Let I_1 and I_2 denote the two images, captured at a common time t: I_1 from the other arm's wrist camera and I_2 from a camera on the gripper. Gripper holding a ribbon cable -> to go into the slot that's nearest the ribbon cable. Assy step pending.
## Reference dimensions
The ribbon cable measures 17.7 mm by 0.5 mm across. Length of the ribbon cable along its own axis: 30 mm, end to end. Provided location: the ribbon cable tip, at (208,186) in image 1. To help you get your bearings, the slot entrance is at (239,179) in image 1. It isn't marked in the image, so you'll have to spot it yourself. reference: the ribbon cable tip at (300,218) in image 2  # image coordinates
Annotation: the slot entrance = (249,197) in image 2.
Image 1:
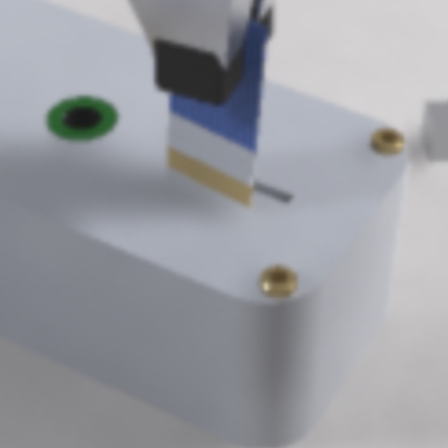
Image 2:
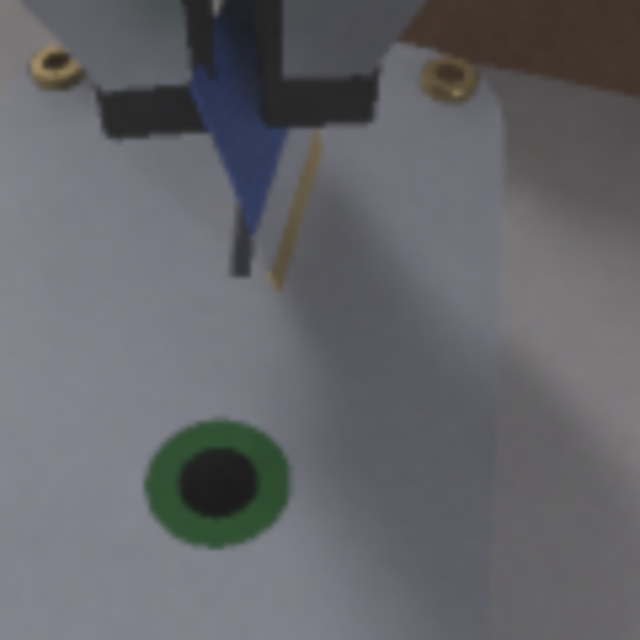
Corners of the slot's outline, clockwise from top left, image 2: (249,125), (266,126), (249,275), (230,275)
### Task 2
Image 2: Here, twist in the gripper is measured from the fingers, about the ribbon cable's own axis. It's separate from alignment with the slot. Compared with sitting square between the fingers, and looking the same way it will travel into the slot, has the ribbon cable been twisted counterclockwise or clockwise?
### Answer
clockwise
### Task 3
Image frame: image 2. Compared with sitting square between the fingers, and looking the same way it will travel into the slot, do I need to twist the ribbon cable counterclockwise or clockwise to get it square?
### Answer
counterclockwise
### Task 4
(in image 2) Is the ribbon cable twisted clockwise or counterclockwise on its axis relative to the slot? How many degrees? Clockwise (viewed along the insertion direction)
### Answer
Clockwise, 9 deg
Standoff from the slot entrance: 1 mm
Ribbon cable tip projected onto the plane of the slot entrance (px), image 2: (300,224)
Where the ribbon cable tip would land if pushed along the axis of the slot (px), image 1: (208,190)
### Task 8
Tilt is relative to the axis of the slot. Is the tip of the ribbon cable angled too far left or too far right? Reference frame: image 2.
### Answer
Too far right
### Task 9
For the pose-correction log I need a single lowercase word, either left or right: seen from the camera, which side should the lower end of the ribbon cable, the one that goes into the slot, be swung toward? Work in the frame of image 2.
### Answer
left
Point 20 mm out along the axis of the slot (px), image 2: (242,61)
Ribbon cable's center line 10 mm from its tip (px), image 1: (211,131)
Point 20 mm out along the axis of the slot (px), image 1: (238,79)
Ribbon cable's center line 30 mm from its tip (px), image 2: (223,4)
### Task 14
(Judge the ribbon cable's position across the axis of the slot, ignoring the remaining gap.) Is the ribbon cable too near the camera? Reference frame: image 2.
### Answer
Yes
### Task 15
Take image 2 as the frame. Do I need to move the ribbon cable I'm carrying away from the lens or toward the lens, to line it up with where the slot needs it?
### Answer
I need to move it away from the lens.
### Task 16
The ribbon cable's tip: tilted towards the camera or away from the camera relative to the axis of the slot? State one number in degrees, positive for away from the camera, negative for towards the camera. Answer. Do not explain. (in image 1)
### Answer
-10
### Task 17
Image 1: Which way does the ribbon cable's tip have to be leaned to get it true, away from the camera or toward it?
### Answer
Away
